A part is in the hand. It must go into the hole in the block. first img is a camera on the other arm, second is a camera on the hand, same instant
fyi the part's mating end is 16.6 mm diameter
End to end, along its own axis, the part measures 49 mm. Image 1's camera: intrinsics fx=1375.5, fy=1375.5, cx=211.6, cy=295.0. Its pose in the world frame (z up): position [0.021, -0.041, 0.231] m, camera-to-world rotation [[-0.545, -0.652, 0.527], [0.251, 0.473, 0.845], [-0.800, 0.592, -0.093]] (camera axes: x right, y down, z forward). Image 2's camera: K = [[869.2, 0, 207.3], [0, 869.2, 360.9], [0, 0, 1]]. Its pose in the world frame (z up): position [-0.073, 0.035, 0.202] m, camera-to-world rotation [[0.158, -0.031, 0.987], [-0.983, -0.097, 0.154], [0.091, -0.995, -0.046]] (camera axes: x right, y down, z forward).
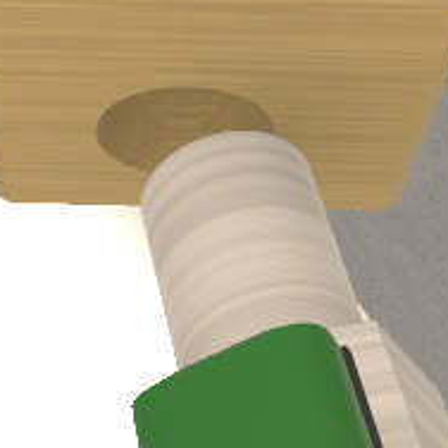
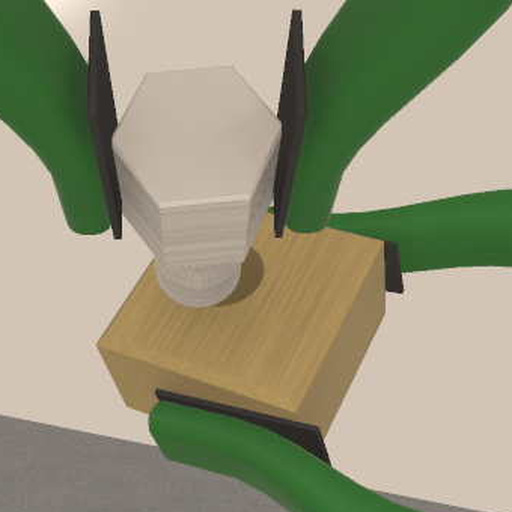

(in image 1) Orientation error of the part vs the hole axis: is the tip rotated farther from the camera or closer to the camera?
Farther
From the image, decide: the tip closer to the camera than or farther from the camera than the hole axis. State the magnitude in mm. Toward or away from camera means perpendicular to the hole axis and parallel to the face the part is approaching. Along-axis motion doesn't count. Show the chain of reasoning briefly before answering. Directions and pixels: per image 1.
Image 1: tip at (224, 187), hole at (185, 134)
Image 2: tip at (198, 270), hole at (222, 273)
Let g be the gap along the axis, d the offset away from image 1's camera, and s the offset to the right in image 1
s ≈ 3.7 mm
In image 1 it looks 5.0 mm out along the axis: 0.87 g + 0.49 d - 0.01 s = 5.0
In image 2 it looks -4.5 mm across the axis (right is positive): -0.82 d - 0.57 s = -4.5
Solving: g = 4.1 mm, d = 2.9 mm
Answer: Farther, 2.9 mm
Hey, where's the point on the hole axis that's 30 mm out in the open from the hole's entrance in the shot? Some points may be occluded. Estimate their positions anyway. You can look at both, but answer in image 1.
(184, 439)
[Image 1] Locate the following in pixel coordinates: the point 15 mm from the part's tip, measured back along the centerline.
(258, 306)
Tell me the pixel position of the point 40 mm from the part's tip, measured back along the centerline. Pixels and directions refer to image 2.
(197, 165)
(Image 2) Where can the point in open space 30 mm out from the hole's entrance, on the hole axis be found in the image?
(193, 162)
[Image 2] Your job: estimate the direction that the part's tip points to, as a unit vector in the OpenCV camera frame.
[-0.01, 0.30, 0.95]
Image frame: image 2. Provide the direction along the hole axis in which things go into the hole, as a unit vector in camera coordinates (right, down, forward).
[0.18, 0.56, 0.81]
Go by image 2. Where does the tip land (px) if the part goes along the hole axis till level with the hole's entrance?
(202, 283)
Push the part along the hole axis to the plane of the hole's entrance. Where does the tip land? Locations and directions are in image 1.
(223, 149)
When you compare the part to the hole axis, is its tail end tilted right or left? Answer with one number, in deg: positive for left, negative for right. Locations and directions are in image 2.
-7
